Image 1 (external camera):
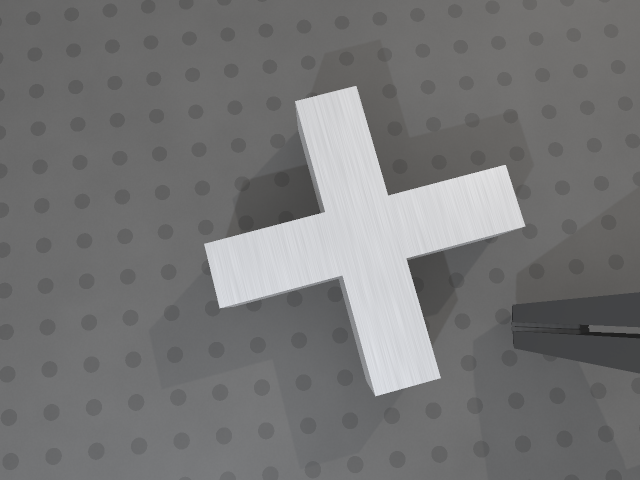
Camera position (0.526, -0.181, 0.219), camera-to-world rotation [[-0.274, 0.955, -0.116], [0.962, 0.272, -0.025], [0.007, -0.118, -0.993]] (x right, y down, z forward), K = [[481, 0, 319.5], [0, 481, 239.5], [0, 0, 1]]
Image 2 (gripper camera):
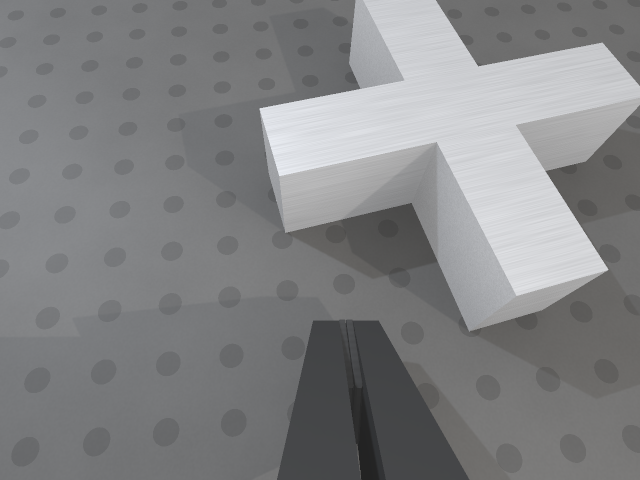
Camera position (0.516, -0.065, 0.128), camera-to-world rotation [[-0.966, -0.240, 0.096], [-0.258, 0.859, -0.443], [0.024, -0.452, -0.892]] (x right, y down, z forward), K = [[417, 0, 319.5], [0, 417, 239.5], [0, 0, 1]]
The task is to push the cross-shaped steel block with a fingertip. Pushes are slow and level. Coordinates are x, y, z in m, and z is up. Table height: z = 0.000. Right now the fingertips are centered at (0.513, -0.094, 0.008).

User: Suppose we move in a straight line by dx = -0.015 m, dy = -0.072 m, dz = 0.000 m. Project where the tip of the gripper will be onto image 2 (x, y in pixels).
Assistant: (431, 161)

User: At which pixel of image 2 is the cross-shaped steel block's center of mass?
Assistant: (443, 138)

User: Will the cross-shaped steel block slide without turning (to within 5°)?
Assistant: Yes.

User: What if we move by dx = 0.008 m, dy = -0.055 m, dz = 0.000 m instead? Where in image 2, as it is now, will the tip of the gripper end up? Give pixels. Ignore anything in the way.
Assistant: (358, 184)

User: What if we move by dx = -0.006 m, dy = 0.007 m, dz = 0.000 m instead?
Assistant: (360, 375)

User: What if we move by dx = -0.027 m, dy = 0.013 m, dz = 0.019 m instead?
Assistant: (453, 411)

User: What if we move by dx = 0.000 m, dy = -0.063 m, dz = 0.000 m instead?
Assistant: (385, 171)
